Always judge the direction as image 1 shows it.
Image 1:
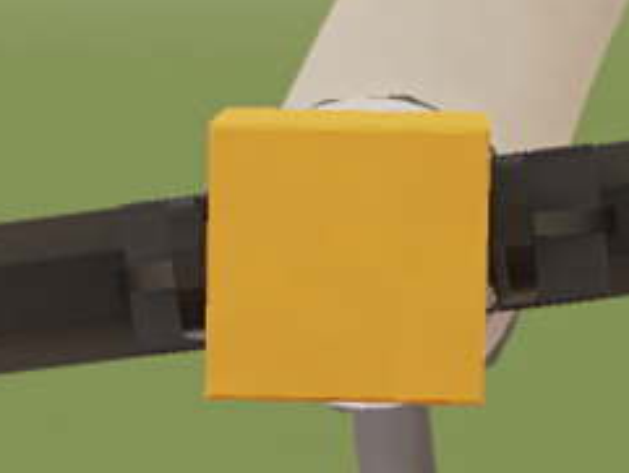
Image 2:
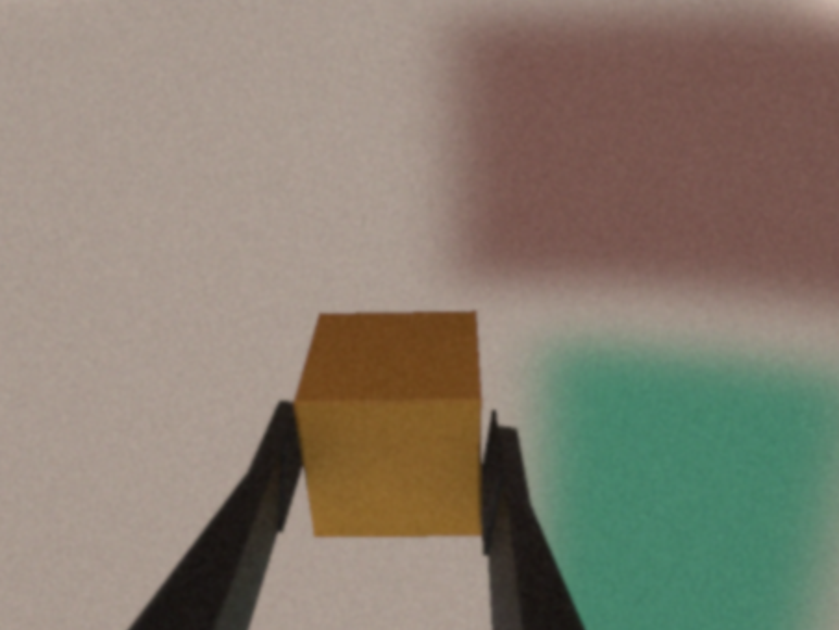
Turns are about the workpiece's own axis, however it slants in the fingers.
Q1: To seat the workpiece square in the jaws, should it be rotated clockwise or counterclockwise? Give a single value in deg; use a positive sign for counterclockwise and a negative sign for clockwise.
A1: 8
